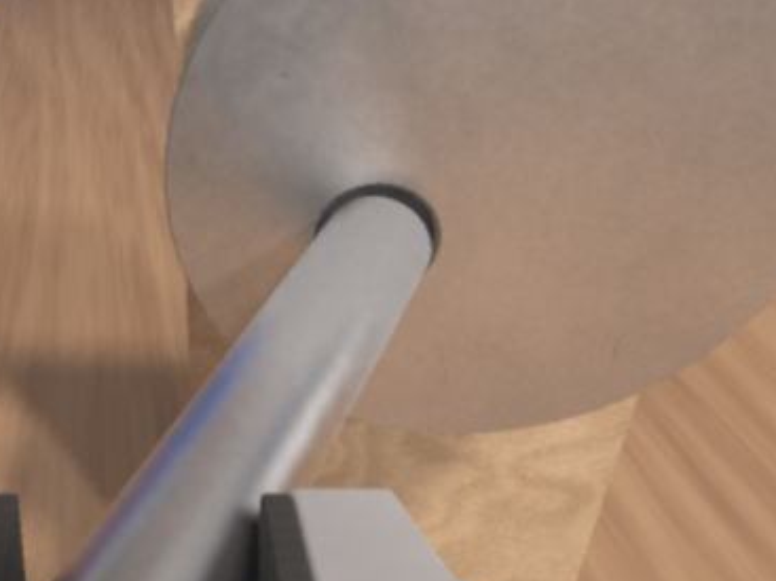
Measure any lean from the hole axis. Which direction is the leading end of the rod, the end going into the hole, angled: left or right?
right

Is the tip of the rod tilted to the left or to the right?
The tip is tilted to the right.

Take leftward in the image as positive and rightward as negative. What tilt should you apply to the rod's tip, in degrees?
20.4°

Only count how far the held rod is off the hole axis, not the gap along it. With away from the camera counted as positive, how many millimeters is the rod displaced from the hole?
-0.9 mm

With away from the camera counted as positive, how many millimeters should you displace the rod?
0.9 mm

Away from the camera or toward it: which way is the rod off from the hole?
toward
